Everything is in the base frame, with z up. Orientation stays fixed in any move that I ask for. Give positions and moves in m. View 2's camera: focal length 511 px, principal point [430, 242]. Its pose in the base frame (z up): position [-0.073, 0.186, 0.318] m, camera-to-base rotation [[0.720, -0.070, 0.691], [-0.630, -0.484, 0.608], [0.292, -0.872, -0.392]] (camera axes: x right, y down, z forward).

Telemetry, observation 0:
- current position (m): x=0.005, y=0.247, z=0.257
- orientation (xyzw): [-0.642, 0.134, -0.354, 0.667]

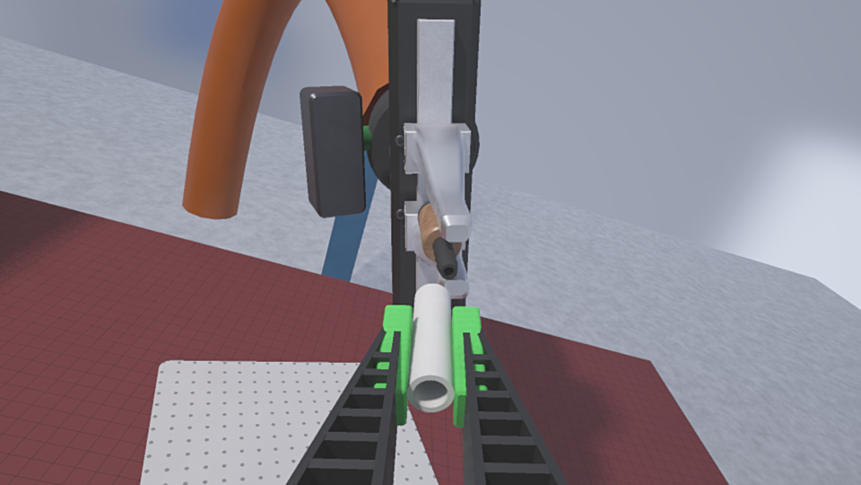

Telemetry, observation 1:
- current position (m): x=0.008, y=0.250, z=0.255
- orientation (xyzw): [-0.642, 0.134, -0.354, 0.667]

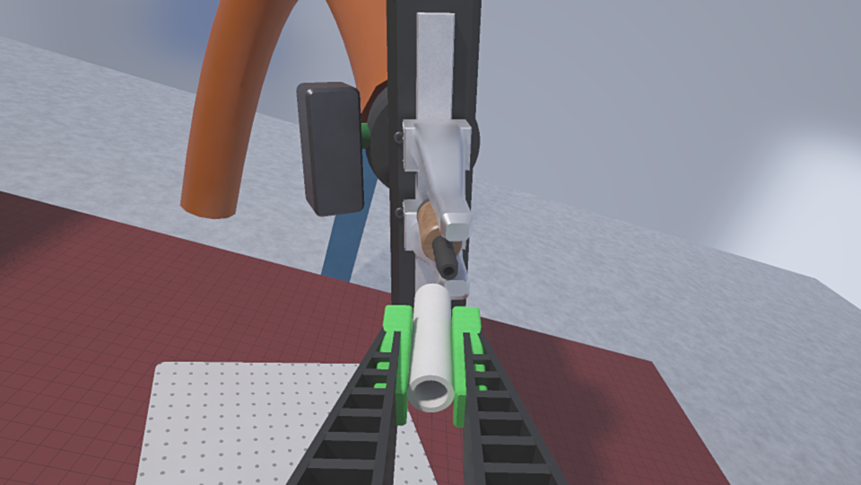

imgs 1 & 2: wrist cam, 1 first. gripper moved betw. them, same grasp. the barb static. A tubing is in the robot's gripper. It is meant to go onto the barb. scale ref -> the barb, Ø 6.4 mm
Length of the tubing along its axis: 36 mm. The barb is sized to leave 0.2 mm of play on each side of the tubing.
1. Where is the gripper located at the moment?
x=0.008, y=0.250, z=0.255
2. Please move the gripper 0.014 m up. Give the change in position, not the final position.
x=0.000, y=0.000, z=0.014
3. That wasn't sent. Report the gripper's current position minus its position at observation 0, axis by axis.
x=0.003, y=0.003, z=-0.002
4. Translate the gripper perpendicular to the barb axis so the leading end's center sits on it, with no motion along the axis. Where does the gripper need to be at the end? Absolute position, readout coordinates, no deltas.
x=0.012, y=0.247, z=0.259
